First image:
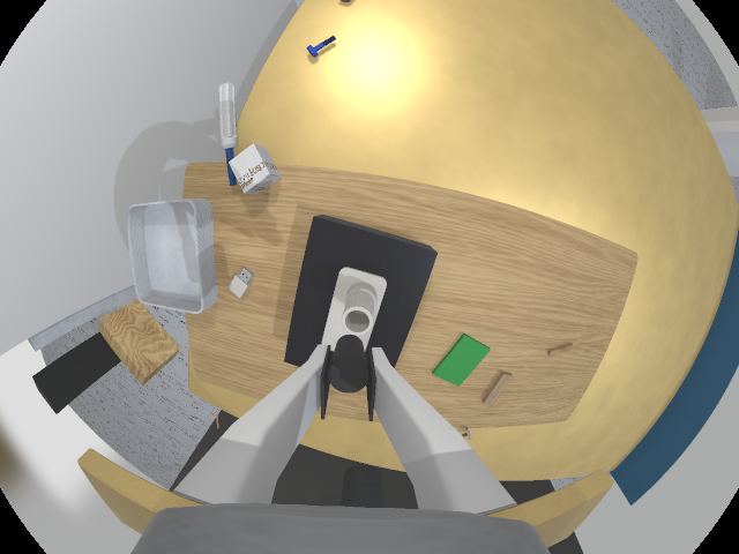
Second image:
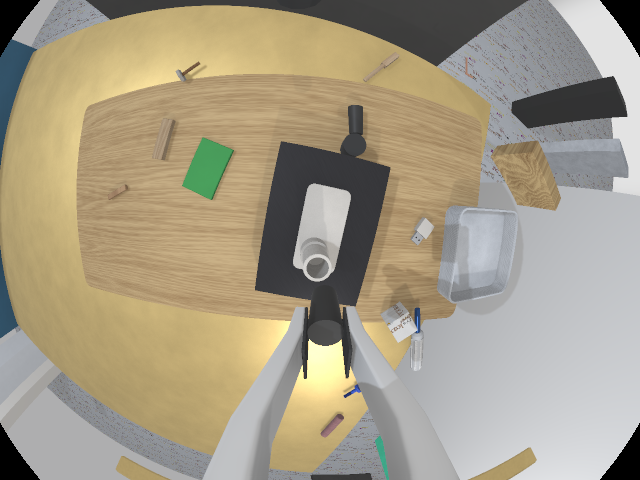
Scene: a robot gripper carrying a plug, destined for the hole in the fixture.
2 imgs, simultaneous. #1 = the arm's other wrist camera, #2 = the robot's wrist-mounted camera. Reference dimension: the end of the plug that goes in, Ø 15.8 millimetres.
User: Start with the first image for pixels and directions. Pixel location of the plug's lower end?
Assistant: (349, 347)
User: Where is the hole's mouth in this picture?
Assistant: (357, 321)
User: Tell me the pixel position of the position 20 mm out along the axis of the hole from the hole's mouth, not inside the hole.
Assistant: (354, 336)
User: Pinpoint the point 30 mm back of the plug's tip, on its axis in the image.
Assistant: (348, 375)
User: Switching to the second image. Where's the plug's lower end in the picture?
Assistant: (324, 295)
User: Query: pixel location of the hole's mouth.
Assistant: (317, 268)
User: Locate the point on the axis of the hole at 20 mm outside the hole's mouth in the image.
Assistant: (319, 278)
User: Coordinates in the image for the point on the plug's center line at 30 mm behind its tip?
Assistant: (325, 331)
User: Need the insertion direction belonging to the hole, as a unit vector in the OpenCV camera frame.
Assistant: [-0.08, -0.21, 0.97]
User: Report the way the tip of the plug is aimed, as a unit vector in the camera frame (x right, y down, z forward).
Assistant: [0.00, -0.34, 0.94]
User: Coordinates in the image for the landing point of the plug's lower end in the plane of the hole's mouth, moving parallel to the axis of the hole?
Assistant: (319, 272)
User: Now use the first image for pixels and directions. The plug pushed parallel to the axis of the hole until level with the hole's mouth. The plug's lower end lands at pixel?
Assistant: (355, 316)
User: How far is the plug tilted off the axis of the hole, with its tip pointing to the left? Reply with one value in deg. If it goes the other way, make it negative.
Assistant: 4
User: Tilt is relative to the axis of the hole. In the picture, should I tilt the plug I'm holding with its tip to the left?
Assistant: No
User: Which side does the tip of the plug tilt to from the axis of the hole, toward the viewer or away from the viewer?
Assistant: away
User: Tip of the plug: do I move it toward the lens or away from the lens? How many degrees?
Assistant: Toward the lens, 8°
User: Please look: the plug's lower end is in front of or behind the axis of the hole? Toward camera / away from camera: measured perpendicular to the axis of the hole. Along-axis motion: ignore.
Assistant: in front
